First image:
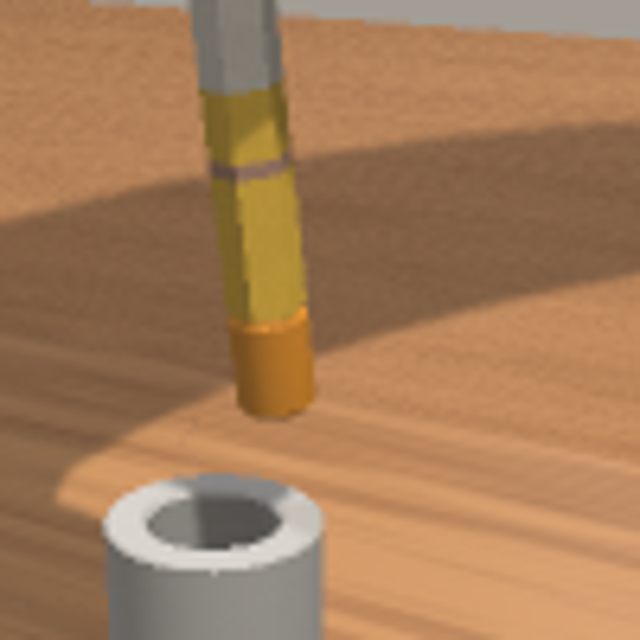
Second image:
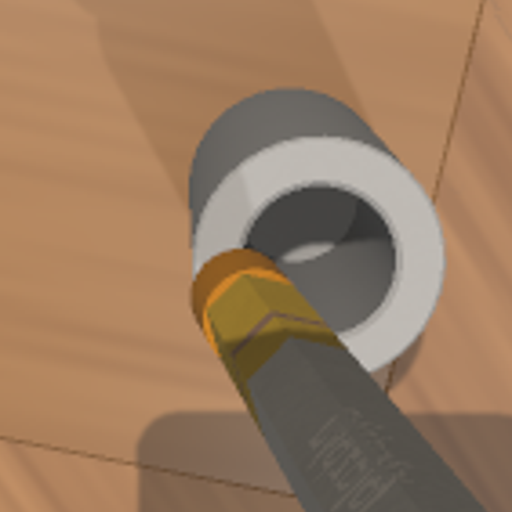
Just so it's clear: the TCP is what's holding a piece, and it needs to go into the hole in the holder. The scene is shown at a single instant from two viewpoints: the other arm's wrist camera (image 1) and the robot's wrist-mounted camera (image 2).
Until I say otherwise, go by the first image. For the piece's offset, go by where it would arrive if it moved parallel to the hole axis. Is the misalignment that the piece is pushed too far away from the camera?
Yes
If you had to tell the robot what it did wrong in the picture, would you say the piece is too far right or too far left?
I'd say it's too far right.
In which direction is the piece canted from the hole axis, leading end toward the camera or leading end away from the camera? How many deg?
away, 3°
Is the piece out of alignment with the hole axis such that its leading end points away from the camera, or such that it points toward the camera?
away
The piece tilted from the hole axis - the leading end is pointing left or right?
right
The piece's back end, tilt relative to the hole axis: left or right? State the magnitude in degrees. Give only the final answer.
left, 5°
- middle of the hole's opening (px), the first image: (213, 518)
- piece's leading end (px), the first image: (277, 406)
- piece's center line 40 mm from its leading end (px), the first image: (241, 80)
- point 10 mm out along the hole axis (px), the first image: (211, 442)
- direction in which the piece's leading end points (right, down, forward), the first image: [0.14, 0.89, 0.44]
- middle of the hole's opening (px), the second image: (319, 263)
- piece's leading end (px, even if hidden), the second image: (237, 294)
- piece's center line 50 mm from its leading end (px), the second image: (329, 428)
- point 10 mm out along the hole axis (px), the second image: (327, 281)
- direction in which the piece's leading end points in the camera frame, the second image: [-0.15, -0.22, 0.96]
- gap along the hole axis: 12.7 mm
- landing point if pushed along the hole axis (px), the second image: (233, 270)
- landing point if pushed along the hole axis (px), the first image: (278, 501)
